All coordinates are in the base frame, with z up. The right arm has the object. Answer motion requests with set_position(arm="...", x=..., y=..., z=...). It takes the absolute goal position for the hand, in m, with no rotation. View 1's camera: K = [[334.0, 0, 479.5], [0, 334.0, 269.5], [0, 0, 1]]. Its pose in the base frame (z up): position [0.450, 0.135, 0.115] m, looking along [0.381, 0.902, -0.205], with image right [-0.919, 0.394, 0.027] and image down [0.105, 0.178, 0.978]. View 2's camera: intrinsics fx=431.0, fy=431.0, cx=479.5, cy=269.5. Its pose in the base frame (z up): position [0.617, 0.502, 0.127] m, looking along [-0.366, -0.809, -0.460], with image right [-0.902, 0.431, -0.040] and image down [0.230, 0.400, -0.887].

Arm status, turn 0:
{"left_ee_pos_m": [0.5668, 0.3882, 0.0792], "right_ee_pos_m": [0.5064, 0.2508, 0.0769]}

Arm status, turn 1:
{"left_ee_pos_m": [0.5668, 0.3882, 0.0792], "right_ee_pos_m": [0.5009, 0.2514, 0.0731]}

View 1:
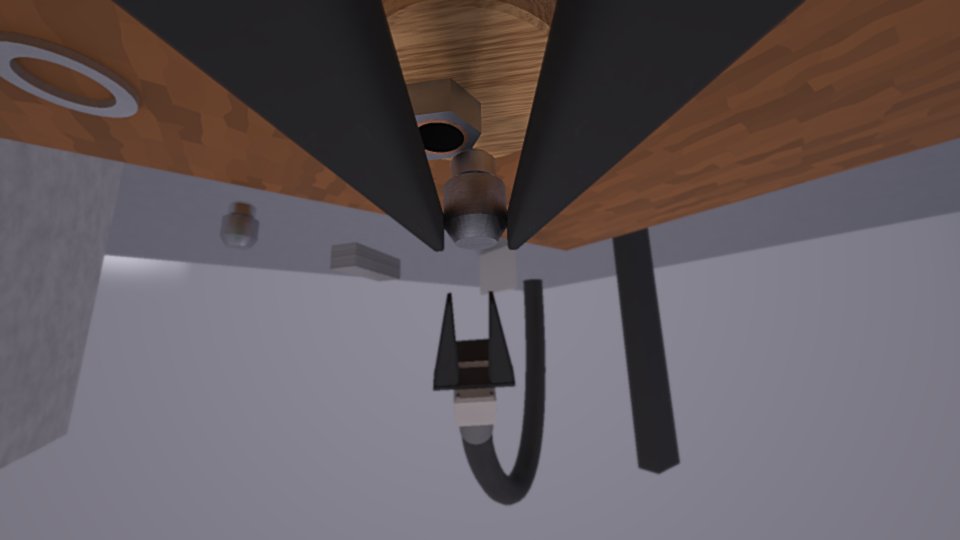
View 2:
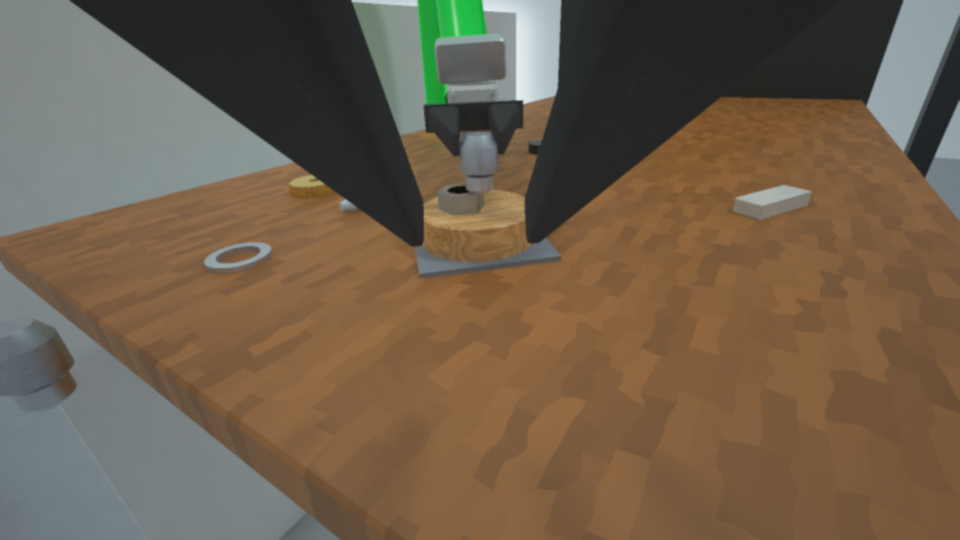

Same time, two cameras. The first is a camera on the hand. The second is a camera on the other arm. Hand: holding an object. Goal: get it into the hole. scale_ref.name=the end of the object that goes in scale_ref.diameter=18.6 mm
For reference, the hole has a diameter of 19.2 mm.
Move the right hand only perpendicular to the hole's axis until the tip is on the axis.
set_position(arm="right", x=0.5080, y=0.2357, z=0.0731)

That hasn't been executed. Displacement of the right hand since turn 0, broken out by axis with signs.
[-0.0055, 0.0006, -0.0038]

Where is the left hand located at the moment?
[0.5668, 0.3882, 0.0792]
